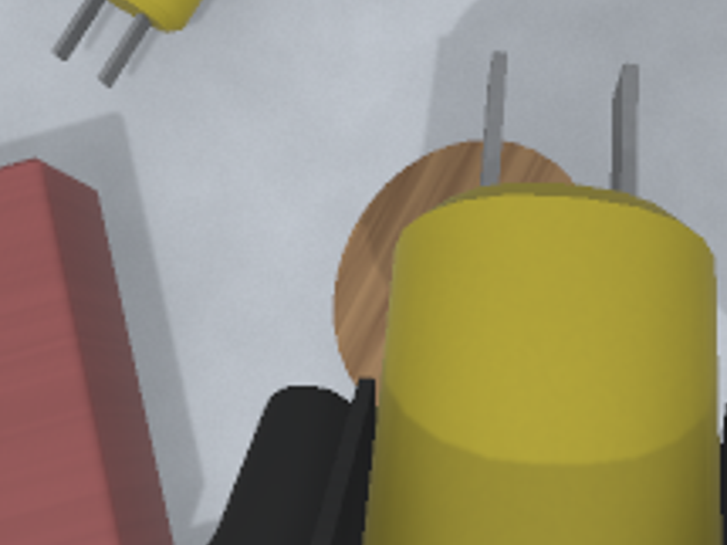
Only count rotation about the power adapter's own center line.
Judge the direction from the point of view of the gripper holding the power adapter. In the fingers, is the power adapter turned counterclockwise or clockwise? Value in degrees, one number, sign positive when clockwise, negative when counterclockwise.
+6
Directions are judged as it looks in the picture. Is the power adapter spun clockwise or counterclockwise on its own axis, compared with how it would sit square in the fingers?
Clockwise
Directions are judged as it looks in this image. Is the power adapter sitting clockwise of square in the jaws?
Yes
